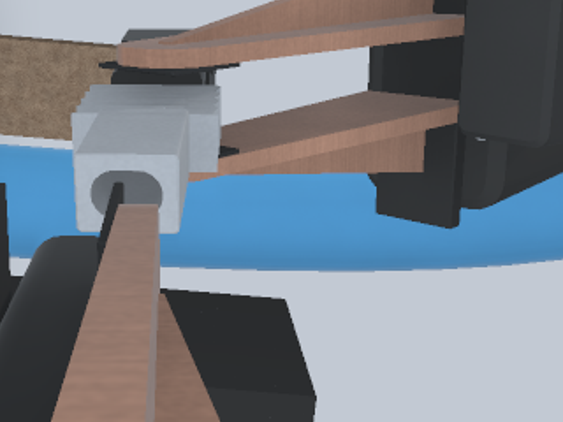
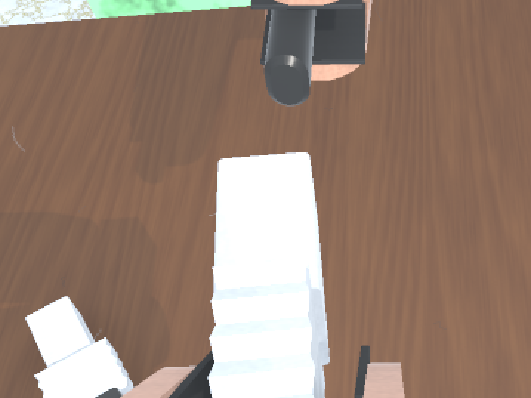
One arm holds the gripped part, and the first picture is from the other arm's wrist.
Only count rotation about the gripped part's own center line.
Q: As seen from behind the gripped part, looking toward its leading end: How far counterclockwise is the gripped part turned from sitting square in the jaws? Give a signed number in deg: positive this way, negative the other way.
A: 0
